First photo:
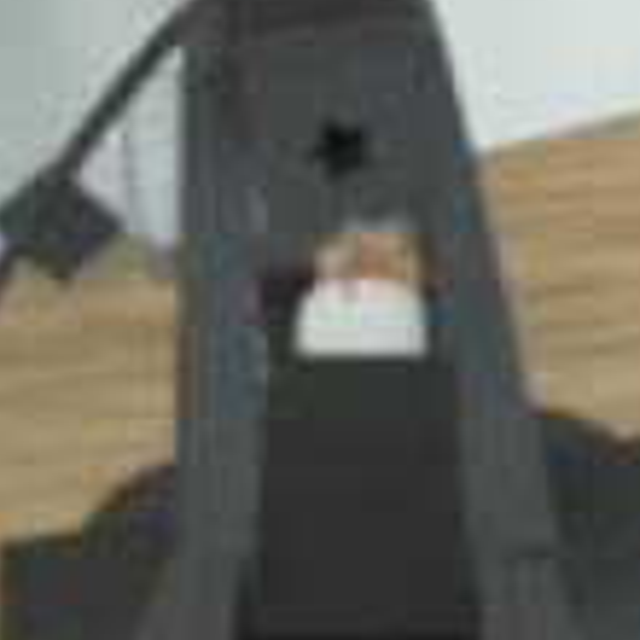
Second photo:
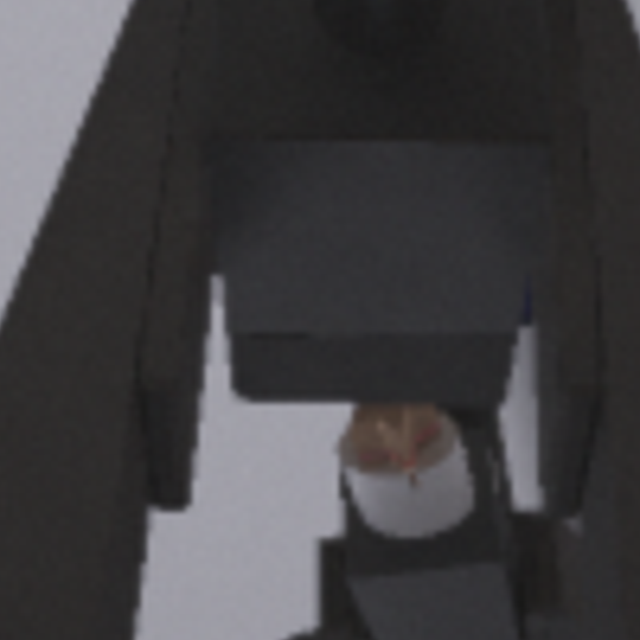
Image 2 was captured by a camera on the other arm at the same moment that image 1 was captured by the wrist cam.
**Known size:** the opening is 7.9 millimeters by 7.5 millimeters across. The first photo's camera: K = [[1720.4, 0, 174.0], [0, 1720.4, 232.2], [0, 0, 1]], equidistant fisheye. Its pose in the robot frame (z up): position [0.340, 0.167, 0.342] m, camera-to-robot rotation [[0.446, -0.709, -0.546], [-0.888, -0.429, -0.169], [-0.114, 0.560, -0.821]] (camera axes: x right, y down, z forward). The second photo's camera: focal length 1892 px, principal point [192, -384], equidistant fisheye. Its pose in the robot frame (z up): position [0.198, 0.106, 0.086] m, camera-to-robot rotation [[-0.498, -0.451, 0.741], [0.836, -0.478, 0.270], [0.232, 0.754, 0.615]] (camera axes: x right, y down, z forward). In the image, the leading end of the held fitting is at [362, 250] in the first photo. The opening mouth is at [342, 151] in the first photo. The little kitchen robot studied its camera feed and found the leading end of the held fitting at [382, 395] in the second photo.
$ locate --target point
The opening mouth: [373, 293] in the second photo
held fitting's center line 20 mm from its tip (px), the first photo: [361, 388]
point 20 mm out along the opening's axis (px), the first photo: [373, 259]
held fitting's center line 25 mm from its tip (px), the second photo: [418, 505]
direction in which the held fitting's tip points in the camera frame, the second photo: [-0.21, -0.73, -0.65]
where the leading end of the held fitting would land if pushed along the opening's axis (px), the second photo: [388, 269]
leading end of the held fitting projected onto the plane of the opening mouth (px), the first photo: [330, 136]
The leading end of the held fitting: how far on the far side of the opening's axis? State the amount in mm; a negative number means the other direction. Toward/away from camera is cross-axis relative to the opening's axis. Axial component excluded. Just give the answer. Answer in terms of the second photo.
+1.9
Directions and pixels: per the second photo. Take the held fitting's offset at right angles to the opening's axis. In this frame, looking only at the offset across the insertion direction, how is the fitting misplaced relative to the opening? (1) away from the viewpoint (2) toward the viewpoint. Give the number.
1
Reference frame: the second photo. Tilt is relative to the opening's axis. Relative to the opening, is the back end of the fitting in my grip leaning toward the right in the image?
Yes
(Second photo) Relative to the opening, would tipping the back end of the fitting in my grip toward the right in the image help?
No
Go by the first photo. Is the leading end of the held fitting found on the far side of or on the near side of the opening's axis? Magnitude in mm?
near side, 2.0 mm
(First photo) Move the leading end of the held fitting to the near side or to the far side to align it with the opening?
far side
